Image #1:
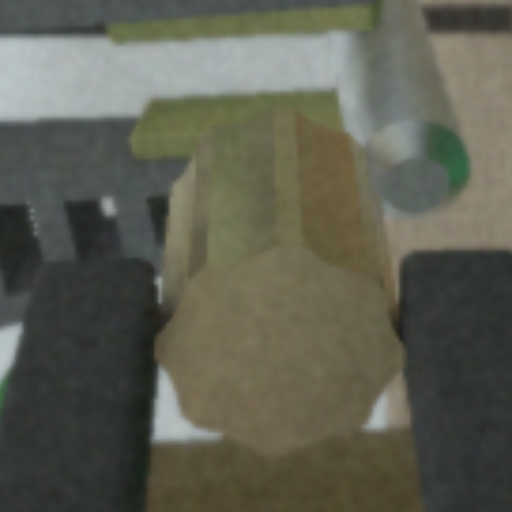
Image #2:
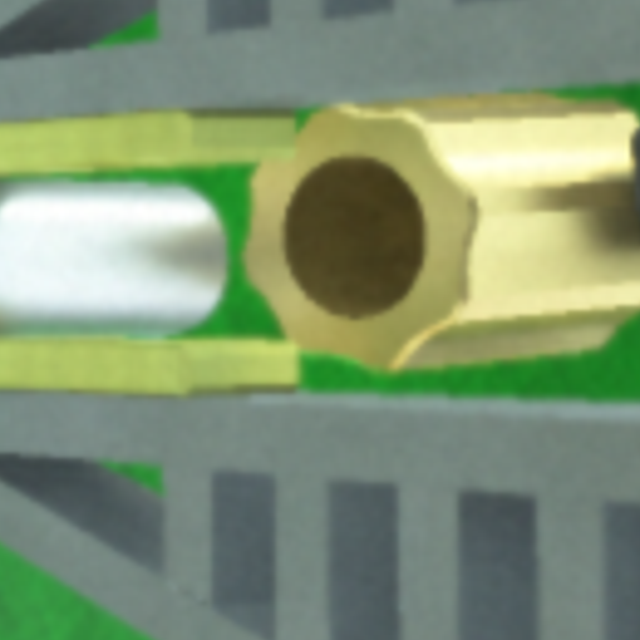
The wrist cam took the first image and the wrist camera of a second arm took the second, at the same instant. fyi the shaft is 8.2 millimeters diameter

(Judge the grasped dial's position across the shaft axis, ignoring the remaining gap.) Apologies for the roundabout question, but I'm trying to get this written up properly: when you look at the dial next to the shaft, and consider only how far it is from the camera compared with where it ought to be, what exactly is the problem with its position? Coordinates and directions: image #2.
It's too close to the camera
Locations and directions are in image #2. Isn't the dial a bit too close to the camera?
Yes
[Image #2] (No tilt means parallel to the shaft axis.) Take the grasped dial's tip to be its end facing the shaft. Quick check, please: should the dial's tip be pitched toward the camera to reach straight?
Yes
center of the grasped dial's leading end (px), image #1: [276, 200]
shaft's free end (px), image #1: [416, 185]
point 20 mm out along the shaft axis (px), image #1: [467, 385]
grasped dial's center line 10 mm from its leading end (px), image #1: [278, 285]
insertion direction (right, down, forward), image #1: [-0.06, -0.44, 0.90]
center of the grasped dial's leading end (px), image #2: [353, 237]
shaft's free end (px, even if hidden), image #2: [184, 260]
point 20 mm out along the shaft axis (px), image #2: [415, 263]
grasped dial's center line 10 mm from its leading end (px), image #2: [477, 227]
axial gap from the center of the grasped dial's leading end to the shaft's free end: 0.8 mm
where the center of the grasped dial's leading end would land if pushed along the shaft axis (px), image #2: [342, 236]
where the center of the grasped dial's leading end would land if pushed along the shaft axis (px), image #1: [275, 193]
